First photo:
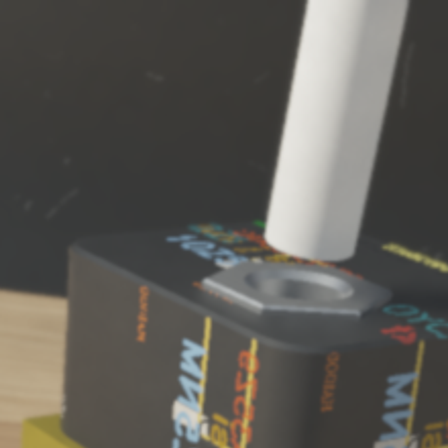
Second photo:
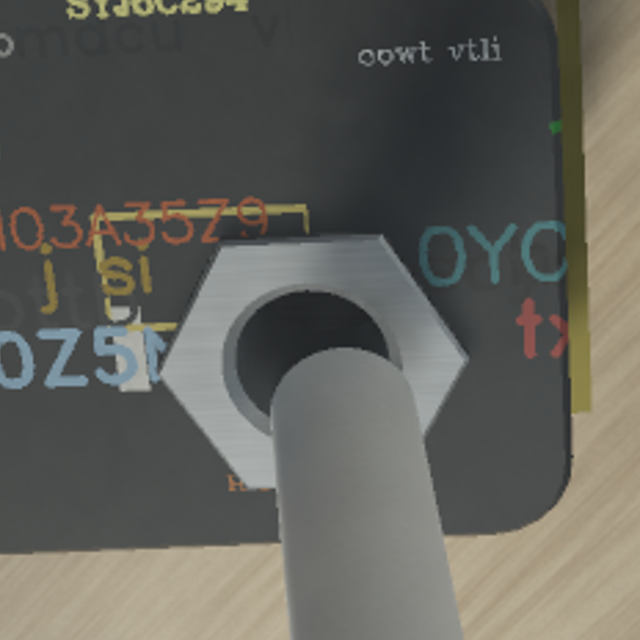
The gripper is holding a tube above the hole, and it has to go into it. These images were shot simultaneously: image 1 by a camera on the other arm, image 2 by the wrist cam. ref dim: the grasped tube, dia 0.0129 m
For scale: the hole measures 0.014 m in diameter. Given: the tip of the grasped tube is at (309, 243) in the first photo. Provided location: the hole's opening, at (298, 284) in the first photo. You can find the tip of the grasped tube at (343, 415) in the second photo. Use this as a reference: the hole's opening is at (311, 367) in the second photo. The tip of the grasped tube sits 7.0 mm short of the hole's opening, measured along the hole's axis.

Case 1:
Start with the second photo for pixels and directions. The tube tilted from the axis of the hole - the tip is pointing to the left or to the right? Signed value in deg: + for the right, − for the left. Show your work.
Tip at (343, 415)
30 mm back along its center line: (368, 583)
If it were straight, that would be at (322, 586)
The difference has a component of 45.1 px to the right
At about 12.89 px/mm, that's 45.1 / 12.89 = 3.5 mm
Its rear end leans asin(3.5 / 30) = 7° that way, so its tip points to the left
Answer: -7
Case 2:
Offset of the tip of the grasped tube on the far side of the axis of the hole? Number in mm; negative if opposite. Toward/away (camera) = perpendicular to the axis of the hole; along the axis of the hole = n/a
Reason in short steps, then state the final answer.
The second photo: tip at (343, 415), hole at (311, 367)
The first photo: tip at (309, 243), hole at (298, 284)
Let g be the gap along the axis, d the offset away from the second photo's camera, and s the offset to the right in the second photo
s ≈ 3.4 mm
In the second photo it looks 3.7 mm out along the axis: 0.43 g + 0.9 d - 0.02 s = 3.7
In the first photo it looks 5.9 mm out along the axis: 0.97 g - 0.12 d - 0.23 s = 5.9
Solving: g = 7.0 mm, d = 0.8 mm
Answer: 0.8
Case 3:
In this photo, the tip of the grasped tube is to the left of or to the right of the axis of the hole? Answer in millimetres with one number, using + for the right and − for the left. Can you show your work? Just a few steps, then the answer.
Tip at (343, 415), hole at (311, 367)
Gap along the axis ≈ 7.0 mm
Pushed straight in, it lands at (347, 380)
Its miss has a component of 37.4 px to the right
Scale that way ≈ 11.13 px/mm
Offset = 37.4 / 11.13 = 3.4 mm
Answer: 3.4
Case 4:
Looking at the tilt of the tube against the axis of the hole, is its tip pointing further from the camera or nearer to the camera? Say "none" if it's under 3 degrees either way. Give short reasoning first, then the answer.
Tip at (343, 415)
30 mm back along its center line: (368, 583)
If it were straight, that would be at (322, 586)
The difference has a component of 7.8 px nearer to the camera
At about 11.12 px/mm, that's 7.8 / 11.12 = 0.7 mm
Its rear end leans asin(0.7 / 30) = 1° that way, so its tip points further from the camera
Answer: none
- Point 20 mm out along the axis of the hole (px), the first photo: (314, 147)
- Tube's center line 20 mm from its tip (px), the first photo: (337, 105)
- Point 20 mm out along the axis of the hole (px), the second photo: (296, 469)
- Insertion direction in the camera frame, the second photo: [0.00, -0.52, 0.85]
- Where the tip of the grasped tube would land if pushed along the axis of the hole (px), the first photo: (303, 291)
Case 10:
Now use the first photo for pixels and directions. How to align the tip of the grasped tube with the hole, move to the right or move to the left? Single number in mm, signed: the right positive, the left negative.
-0.9
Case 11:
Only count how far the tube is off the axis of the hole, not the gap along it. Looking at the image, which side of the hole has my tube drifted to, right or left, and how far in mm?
Right, 0.9 mm
